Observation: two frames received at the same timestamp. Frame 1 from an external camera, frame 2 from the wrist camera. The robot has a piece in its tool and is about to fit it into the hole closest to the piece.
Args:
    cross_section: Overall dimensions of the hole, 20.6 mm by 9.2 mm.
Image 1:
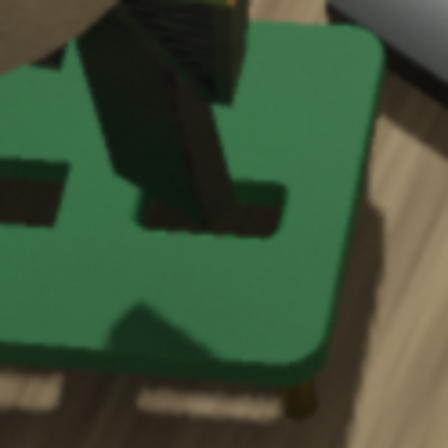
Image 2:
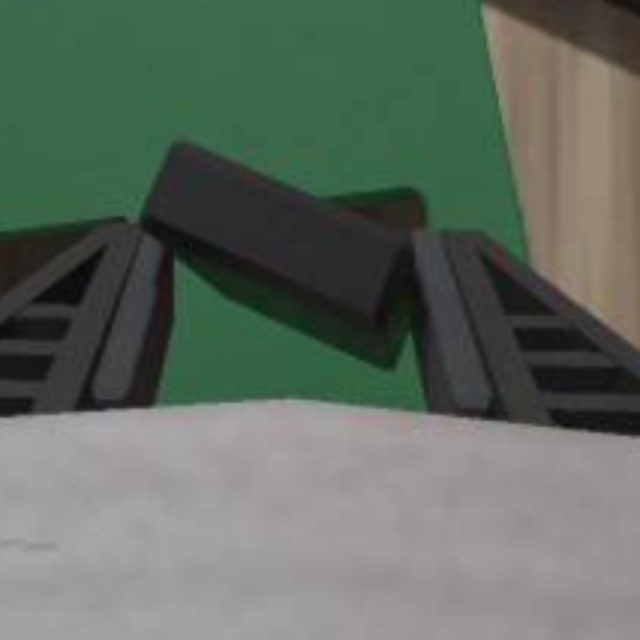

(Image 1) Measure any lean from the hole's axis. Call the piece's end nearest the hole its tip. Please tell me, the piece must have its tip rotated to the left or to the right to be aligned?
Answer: To the left.
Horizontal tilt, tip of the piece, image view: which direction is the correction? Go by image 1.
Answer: Left
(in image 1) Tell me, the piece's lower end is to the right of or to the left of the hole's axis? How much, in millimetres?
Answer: 4.2 mm left
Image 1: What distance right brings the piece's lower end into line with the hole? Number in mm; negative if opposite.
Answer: 4.2
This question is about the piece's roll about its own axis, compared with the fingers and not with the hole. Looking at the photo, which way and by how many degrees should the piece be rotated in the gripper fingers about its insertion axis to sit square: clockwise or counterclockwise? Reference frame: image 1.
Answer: counterclockwise, 22°
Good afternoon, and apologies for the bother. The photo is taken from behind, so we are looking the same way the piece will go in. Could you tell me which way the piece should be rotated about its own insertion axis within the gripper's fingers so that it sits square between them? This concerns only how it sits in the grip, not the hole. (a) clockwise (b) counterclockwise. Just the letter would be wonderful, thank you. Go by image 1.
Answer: b
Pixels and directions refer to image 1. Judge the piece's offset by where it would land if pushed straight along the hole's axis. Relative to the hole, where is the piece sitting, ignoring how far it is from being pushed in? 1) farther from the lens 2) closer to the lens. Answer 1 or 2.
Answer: 2
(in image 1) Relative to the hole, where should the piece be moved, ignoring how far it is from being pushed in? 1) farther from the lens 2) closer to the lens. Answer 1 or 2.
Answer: 1
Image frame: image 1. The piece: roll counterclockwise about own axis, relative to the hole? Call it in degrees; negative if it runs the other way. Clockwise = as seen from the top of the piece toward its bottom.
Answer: -30
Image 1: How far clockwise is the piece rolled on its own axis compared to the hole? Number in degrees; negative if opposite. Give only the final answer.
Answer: 30
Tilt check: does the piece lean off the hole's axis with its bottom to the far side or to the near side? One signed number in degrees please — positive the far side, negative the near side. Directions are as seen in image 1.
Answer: -1
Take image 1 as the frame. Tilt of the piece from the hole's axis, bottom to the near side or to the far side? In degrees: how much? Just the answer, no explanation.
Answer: 1° to the near side
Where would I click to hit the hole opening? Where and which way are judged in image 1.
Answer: [210, 206]
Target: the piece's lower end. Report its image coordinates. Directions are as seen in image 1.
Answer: [175, 189]
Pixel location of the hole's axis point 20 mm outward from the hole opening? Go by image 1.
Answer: [192, 117]
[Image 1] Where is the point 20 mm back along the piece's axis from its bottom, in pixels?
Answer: [149, 97]
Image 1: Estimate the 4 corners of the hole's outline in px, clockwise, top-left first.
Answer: [145, 175], [288, 185], [276, 237], [132, 226]
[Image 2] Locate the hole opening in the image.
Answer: [332, 247]
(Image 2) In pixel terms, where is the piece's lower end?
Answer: [317, 300]
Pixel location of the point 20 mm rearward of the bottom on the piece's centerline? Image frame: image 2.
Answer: [302, 277]
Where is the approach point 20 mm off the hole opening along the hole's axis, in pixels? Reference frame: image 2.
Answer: [331, 218]
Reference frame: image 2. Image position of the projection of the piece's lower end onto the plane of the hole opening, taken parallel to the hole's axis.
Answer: [319, 312]
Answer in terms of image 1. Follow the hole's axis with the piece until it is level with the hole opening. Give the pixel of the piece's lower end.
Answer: [186, 239]
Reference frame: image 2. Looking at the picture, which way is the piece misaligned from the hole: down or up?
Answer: Down
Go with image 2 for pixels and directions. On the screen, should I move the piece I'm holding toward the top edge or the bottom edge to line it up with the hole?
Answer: top
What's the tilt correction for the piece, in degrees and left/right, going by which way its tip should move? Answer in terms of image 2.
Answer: 3° left
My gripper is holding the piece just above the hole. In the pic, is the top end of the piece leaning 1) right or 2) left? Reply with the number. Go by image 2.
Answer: 2
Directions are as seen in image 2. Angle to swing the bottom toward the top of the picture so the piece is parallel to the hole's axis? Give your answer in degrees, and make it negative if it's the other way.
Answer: 0
